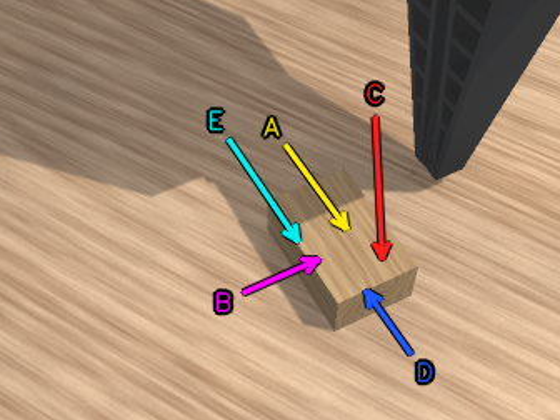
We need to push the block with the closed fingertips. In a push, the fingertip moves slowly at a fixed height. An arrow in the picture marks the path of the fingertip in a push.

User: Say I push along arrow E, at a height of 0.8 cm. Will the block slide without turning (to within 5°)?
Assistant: No.
